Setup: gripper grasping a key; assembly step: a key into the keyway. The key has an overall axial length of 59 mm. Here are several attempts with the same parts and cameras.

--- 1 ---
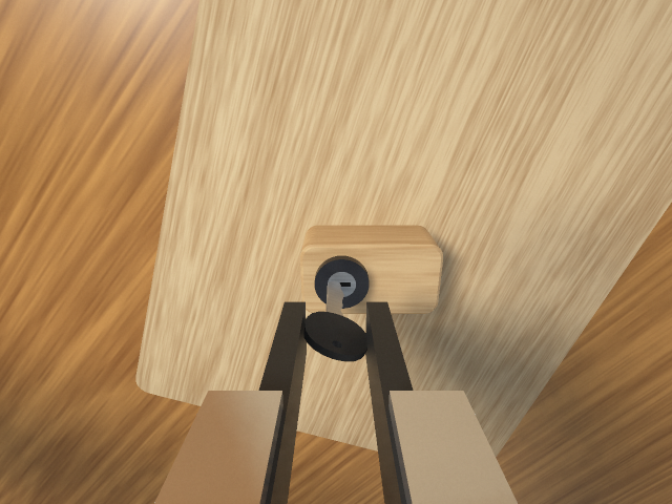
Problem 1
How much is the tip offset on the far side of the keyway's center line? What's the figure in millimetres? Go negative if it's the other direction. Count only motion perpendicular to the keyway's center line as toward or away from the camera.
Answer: -2.5
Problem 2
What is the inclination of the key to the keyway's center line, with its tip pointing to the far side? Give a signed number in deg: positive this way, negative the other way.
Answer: 0
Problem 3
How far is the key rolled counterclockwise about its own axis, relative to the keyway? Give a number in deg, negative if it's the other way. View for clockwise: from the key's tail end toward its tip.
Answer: -19
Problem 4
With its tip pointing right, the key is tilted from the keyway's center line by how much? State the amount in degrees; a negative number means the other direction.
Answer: 0
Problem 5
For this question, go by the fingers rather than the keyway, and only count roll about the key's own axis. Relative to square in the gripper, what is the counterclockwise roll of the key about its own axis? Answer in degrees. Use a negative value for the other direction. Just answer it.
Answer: -19
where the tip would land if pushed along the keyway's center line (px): (336, 280)

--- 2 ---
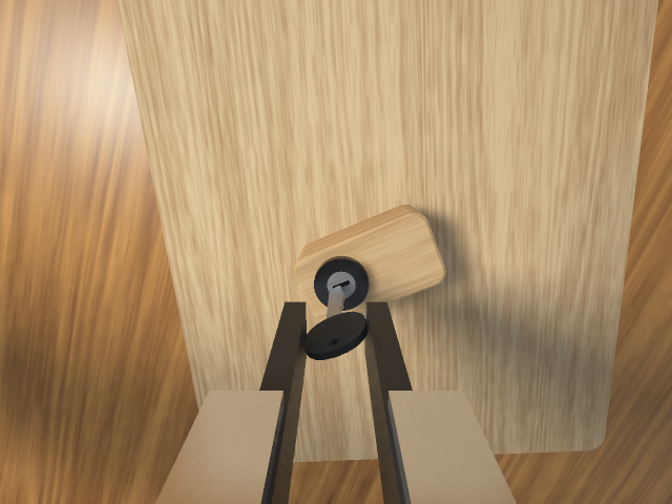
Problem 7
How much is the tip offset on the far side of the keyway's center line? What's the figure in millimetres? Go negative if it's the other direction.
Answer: 0.7
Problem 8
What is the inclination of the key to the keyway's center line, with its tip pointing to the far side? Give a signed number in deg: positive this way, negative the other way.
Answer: -4
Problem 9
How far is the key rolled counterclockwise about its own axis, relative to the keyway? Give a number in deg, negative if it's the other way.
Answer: -1
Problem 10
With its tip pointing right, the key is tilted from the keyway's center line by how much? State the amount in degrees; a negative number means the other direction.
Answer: 0
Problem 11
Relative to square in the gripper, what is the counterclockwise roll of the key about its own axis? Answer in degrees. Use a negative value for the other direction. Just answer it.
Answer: 22
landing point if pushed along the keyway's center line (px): (338, 286)

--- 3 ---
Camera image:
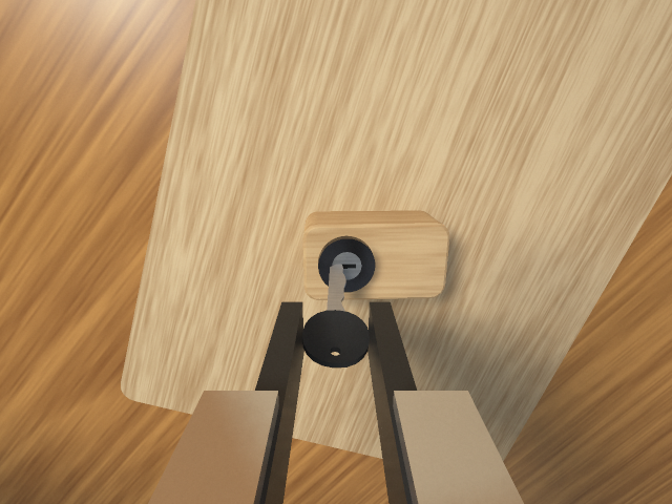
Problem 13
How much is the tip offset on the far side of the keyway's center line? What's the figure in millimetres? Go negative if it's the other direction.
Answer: -1.5
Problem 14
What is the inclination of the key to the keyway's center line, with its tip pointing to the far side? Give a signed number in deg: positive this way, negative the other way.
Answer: -19
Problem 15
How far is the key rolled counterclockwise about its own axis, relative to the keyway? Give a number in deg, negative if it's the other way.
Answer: -3
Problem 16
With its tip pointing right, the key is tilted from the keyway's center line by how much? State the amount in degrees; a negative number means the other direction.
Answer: 7
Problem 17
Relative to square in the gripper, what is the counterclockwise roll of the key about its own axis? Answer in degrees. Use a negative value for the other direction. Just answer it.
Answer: -3
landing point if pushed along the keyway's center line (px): (338, 264)

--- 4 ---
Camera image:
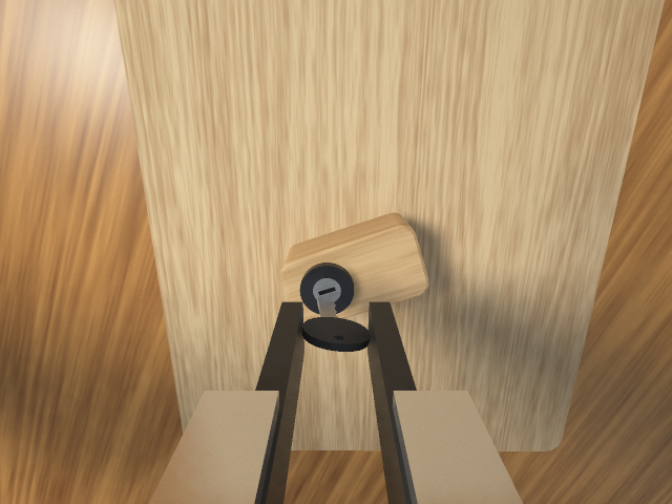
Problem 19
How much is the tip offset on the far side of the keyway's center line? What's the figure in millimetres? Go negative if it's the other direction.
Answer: 1.5
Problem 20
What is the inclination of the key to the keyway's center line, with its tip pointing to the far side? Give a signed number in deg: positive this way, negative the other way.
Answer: 8
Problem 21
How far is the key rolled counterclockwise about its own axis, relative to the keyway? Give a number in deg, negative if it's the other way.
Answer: -27
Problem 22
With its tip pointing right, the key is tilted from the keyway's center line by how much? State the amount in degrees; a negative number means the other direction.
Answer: -7
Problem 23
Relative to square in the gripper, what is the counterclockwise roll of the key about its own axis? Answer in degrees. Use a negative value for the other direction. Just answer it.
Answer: -8
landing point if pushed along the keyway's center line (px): (325, 293)

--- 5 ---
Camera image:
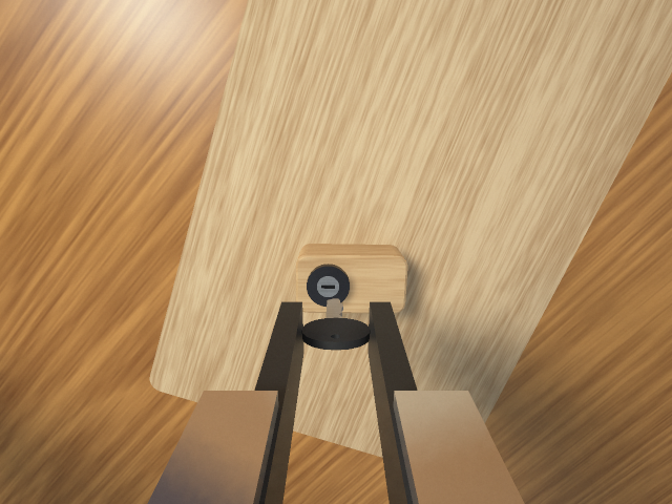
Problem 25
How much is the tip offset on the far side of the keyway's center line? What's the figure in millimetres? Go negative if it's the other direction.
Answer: -11.5
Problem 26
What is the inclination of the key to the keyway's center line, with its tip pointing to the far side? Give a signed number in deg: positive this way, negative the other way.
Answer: 6
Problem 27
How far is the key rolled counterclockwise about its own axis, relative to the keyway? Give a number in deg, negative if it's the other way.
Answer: 1
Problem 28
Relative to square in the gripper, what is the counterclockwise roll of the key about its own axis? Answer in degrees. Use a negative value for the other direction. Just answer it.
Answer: 0
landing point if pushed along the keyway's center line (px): (335, 270)

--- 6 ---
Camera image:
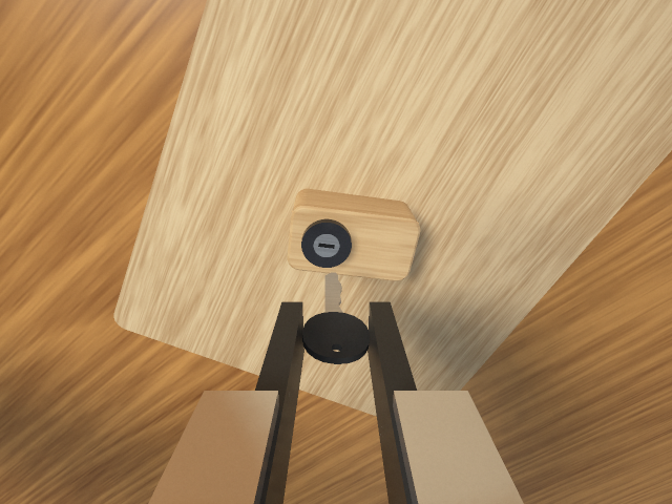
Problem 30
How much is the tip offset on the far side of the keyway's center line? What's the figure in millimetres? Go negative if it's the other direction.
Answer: 2.6
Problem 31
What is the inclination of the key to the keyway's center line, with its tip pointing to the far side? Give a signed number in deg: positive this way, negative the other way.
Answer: -3
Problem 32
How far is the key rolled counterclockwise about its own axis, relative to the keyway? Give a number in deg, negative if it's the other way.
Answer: 4
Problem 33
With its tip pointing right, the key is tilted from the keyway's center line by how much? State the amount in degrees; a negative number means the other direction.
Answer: 0
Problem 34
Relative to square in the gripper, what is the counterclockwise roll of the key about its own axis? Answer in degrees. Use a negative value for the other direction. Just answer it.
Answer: -4
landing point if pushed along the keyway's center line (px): (332, 249)

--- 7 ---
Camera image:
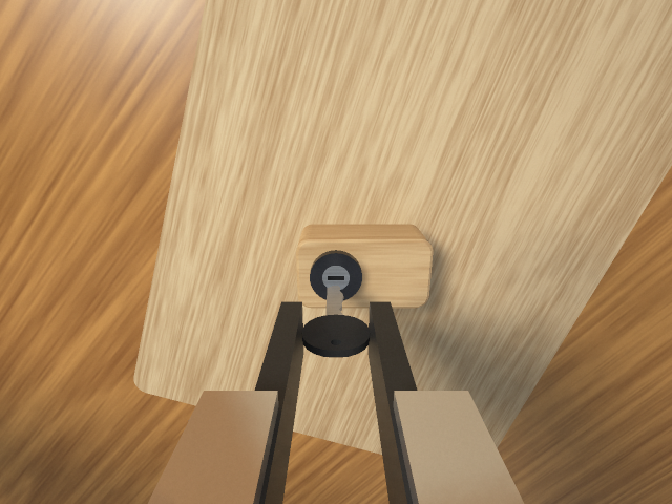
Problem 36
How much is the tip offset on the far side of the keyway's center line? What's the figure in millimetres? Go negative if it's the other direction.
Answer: 0.0
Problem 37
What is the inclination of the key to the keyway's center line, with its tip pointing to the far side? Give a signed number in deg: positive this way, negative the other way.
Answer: 0
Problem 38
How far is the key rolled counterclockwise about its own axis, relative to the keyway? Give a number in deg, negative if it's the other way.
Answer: 0
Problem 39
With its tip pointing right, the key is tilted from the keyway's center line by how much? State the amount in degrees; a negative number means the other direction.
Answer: 0
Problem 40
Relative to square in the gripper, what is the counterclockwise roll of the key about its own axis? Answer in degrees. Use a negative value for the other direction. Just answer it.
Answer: 0
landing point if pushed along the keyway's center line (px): (335, 278)

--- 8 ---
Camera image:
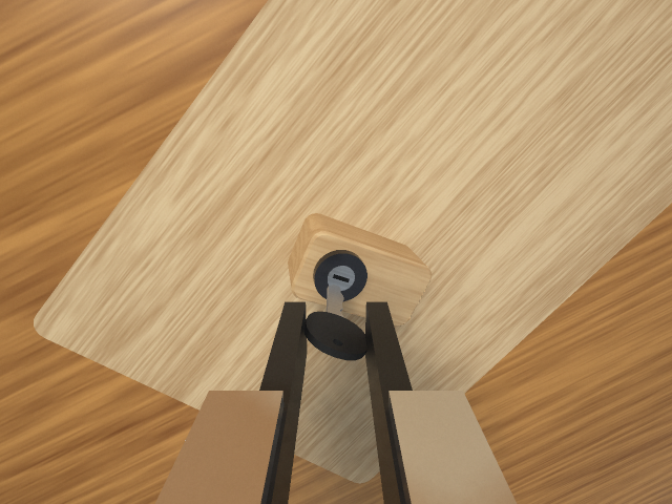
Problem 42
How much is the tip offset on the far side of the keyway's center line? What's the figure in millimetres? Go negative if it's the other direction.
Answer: 0.2
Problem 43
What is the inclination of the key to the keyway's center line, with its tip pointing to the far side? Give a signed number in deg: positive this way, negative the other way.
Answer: 7
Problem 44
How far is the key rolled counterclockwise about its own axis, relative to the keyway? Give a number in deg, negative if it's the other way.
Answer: 1
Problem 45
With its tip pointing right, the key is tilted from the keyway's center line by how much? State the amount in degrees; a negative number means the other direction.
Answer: 8
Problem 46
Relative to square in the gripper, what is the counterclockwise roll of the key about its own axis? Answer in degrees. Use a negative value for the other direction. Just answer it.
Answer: -22
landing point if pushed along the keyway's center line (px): (334, 281)
